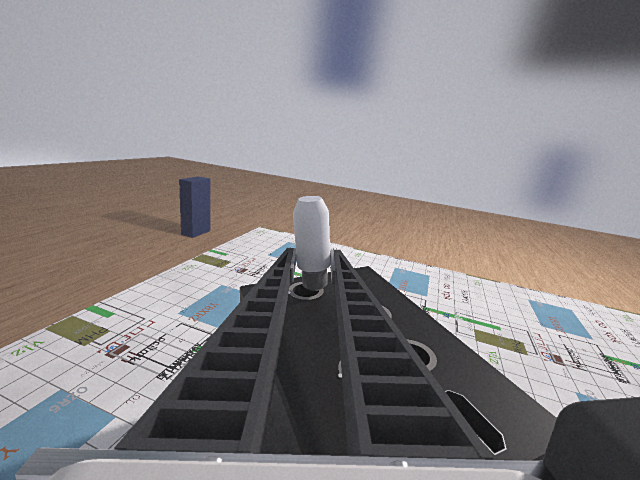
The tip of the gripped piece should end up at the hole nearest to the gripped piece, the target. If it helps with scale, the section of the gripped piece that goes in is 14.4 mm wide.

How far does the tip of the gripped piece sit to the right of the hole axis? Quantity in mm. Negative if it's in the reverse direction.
+5.2

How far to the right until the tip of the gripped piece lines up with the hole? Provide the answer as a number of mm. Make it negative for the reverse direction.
-5.2
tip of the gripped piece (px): [315, 286]
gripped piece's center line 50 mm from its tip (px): [310, 201]
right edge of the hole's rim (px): [318, 290]
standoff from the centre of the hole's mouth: 2.8 mm
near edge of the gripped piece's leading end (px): [315, 290]
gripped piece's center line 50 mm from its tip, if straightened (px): [318, 201]

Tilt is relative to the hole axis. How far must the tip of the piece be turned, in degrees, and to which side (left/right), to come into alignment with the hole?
5 degrees, left

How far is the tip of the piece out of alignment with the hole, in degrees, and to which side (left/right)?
5 degrees, right
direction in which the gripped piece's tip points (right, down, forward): [0.05, 0.93, 0.37]
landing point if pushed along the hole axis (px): [315, 290]
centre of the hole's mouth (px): [305, 290]
